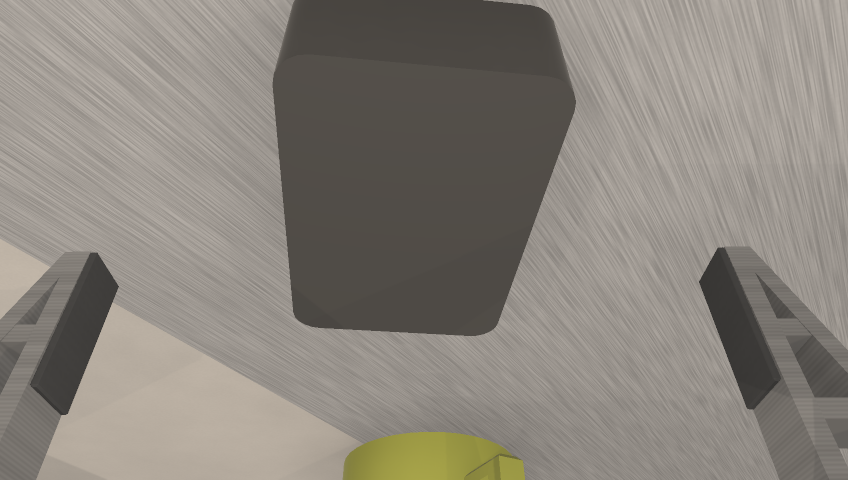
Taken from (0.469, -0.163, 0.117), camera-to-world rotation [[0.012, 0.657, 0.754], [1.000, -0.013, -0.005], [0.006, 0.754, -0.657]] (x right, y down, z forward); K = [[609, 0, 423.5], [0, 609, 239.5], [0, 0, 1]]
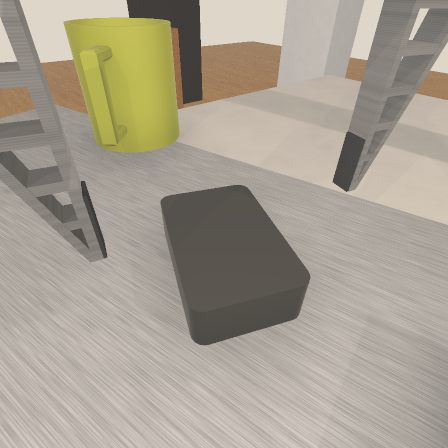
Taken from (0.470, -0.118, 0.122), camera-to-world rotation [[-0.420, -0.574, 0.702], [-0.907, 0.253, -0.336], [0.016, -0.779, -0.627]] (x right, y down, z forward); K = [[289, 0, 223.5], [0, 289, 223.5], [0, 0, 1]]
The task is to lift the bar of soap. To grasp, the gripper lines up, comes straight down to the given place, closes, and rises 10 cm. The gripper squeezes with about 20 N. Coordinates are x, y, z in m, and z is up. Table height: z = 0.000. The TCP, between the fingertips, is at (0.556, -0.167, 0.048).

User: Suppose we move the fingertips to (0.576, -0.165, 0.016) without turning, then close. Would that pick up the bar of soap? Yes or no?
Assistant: Yes

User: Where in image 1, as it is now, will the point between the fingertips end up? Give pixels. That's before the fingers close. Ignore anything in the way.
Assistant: (417, 212)
